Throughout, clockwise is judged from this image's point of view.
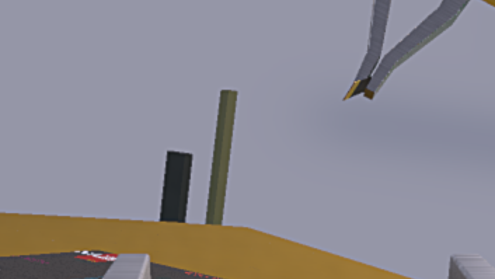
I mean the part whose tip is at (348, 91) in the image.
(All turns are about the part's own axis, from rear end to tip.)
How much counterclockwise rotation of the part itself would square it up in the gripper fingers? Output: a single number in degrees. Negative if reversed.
6
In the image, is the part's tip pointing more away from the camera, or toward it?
Toward
